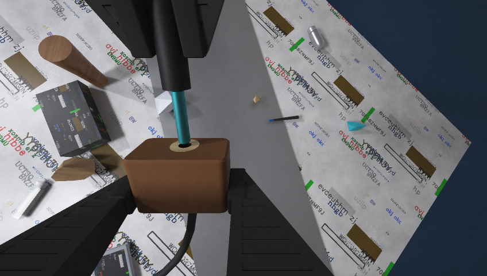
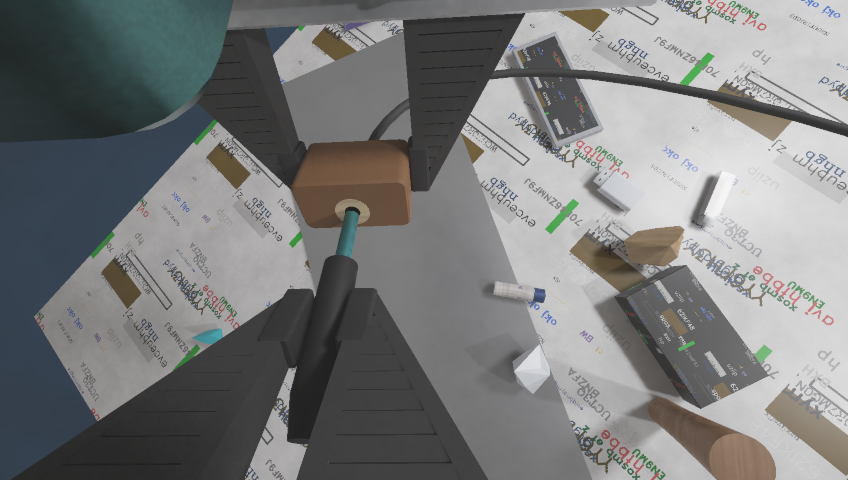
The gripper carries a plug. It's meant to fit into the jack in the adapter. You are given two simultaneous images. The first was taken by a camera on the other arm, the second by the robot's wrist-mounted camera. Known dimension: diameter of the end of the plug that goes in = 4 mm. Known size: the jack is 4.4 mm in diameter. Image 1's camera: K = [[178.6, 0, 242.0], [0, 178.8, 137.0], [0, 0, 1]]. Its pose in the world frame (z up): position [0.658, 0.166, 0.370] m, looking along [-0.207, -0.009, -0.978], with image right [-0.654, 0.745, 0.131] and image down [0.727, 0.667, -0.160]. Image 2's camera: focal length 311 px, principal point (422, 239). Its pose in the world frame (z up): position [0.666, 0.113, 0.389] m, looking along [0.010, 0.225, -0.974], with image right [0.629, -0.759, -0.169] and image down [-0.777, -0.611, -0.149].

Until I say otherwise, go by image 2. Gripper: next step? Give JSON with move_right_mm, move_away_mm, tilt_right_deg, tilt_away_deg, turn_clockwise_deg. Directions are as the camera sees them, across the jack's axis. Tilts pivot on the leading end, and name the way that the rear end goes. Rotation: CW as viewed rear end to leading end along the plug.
{"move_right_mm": 0.0, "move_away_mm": -0.1, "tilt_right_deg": 0, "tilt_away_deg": 0, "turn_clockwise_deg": 0}
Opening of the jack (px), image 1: (184, 145)
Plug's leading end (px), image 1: (184, 142)
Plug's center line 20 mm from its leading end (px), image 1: (176, 81)
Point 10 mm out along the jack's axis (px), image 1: (180, 117)
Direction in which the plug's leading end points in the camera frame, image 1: [0.00, 0.92, 0.40]
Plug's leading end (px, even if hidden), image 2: (352, 214)
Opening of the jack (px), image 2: (352, 212)
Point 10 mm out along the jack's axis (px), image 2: (347, 238)
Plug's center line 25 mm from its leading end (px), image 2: (336, 289)
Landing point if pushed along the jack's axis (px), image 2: (352, 212)
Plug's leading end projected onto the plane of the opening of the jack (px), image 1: (185, 145)
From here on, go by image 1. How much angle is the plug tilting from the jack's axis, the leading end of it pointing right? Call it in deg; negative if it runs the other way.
0
